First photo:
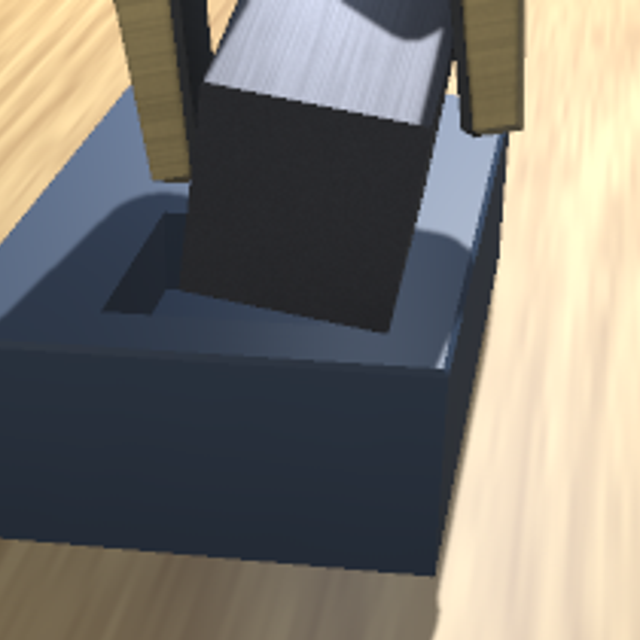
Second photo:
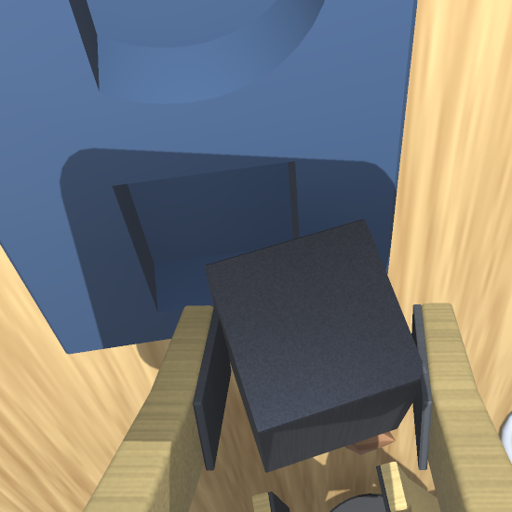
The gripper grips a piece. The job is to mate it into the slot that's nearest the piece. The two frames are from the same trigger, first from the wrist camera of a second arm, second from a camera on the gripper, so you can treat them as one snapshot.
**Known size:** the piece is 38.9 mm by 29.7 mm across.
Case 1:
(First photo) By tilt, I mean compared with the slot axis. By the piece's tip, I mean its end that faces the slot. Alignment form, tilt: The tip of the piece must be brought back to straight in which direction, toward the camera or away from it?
The tip must be brought back 13° toward the camera.

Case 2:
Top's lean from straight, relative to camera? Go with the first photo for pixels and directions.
13° toward the camera.

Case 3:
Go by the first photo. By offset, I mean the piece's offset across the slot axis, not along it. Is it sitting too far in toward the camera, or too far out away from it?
Too far in toward the camera

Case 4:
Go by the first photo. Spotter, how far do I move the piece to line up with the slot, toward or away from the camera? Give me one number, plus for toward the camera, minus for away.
-8.2 mm

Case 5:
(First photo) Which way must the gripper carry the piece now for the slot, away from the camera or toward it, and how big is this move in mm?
Away from the camera, 8.2 mm.

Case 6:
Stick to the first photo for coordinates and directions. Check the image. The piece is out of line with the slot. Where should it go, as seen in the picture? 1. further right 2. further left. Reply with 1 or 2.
2

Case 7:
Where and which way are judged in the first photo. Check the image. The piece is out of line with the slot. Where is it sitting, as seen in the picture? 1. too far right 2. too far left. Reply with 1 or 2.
1

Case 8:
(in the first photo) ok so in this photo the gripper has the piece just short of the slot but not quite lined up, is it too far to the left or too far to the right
too far to the right

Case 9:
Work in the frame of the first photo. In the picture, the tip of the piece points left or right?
left

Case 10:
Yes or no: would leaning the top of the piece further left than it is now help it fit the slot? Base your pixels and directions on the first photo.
yes
